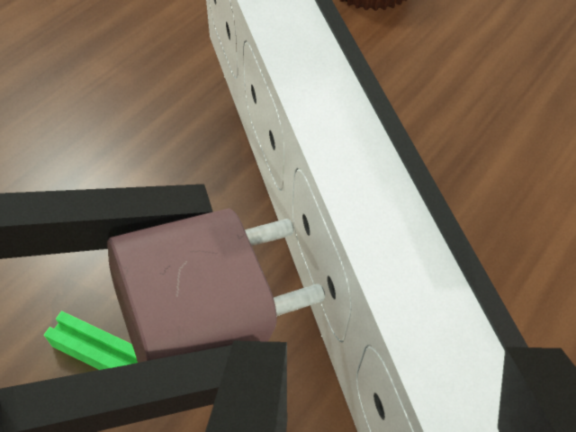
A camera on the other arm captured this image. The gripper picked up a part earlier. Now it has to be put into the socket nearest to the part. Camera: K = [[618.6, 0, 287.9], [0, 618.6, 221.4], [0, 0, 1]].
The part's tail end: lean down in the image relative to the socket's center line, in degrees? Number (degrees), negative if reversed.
+2

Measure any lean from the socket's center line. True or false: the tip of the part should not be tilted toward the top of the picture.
True

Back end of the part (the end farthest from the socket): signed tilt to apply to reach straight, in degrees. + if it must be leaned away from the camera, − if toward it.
11°

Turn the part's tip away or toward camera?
toward

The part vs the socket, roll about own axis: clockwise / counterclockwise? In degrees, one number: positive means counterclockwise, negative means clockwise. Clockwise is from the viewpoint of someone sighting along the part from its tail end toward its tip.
-6

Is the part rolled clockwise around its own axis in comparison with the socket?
yes

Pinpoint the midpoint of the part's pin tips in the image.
(306, 258)

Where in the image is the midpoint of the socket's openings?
(318, 255)

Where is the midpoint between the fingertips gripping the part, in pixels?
(223, 286)

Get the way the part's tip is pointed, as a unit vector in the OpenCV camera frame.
[0.90, -0.24, 0.37]

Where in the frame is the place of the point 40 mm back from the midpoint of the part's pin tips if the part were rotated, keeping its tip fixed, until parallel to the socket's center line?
(145, 300)
